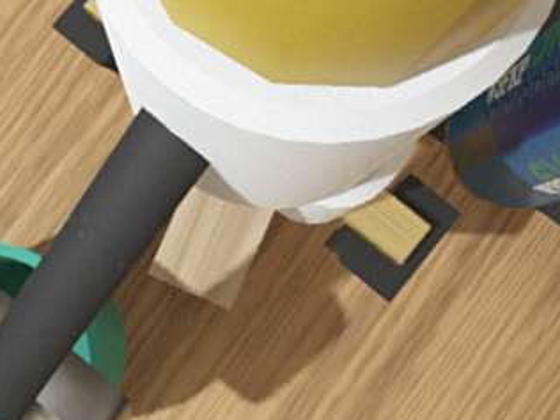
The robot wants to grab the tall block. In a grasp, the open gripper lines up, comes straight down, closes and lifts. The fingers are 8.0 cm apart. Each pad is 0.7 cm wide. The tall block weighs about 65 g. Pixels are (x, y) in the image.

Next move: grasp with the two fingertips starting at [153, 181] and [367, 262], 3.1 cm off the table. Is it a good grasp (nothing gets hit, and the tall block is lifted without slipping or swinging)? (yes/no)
yes
